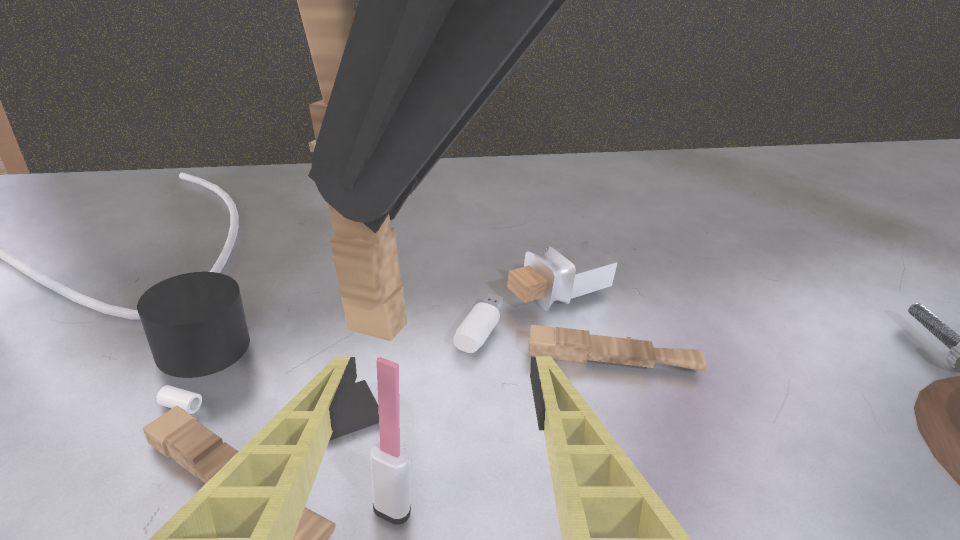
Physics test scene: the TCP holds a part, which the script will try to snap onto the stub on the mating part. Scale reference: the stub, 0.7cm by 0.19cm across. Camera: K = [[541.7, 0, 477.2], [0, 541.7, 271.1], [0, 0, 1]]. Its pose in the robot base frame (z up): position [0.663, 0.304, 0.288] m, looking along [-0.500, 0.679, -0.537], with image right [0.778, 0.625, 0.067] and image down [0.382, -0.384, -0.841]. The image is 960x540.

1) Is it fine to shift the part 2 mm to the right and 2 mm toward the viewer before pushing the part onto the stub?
Not yet. Tilt the part's tail end 5° to the right and 2° toward the viewer, pivoting on its lower end. Then make that move, and slide it straight on.

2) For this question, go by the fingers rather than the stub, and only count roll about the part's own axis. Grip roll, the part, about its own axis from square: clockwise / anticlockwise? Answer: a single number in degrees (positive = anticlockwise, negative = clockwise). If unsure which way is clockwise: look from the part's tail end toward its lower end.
0

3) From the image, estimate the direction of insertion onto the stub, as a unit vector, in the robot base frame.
[0.00, 0.00, -1.00]

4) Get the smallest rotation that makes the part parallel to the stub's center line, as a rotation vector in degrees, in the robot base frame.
[-3, 5, 0]

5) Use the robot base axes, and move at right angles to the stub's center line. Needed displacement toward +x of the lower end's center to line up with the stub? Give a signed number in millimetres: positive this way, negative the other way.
3

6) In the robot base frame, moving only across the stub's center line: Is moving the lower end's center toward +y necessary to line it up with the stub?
yes

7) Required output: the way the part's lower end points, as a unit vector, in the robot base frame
[0.09, 0.05, -0.99]

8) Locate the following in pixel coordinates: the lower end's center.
(377, 326)

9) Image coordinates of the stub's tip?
(387, 361)

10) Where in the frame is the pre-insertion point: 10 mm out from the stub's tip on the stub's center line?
(386, 333)

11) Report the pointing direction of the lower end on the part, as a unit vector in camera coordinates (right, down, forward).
[0.03, 0.85, 0.52]

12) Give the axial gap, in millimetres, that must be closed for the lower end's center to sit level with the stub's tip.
11 mm

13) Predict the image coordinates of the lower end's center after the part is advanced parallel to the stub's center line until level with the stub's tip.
(378, 357)

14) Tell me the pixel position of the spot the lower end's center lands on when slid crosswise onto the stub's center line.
(386, 330)

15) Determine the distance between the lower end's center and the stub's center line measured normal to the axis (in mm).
3 mm
